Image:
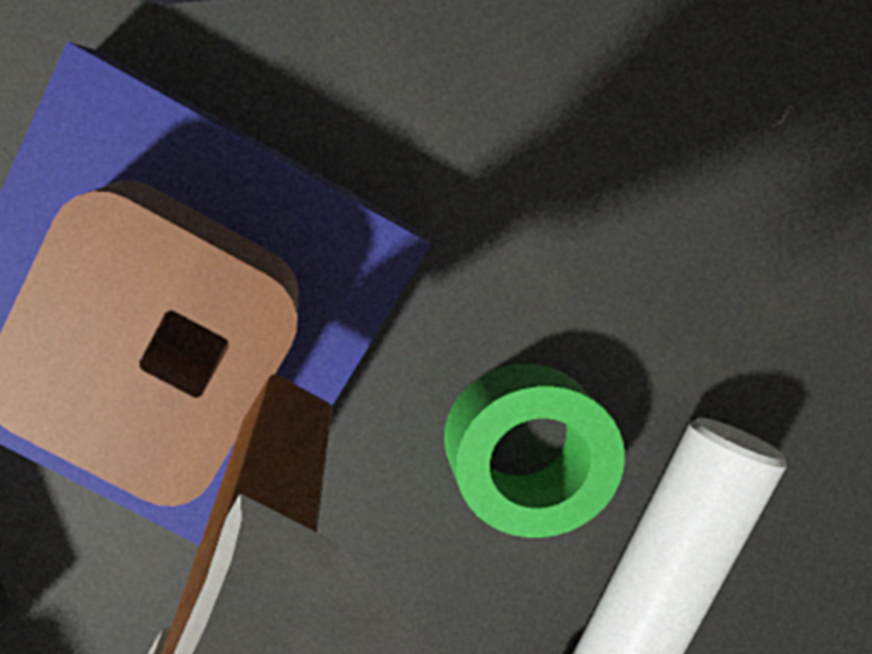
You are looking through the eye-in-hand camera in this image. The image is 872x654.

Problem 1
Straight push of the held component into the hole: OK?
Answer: Not yet. Swing the held component's rear end 3 deg to the right and 7 deg nearer to the camera, pivoting on its leading end. Move the held component 14.4 mm to the left and 3.3 mm nearer to the camera. Then guide it straight in.
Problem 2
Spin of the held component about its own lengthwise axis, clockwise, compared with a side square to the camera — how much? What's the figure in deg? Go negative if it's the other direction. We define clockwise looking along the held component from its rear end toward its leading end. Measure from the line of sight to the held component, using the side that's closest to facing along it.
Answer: 17
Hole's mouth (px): (183, 354)
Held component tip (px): (286, 415)
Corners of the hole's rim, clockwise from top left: (167, 307), (232, 341), (199, 400), (135, 367)
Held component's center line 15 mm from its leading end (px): (270, 483)
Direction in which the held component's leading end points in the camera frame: [0.14, -0.35, 0.93]
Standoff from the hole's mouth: 2.3 mm
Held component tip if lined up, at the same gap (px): (180, 360)
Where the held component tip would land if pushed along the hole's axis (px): (287, 408)
